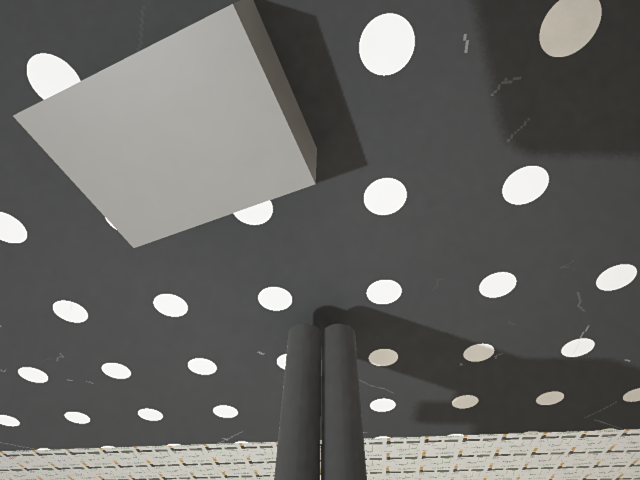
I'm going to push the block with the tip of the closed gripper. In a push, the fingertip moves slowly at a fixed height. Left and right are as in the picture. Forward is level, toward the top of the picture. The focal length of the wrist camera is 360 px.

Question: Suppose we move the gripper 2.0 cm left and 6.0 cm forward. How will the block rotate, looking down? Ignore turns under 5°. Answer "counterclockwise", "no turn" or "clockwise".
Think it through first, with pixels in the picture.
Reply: The push goes from (321, 345) to (231, 171).
In the picture, it goes mostly up.
The center of mass is at (186, 134).
The push's line passes right of the center of mass.
Pushing up, right of the center of mass, turns it counterclockwise.
Answer: counterclockwise
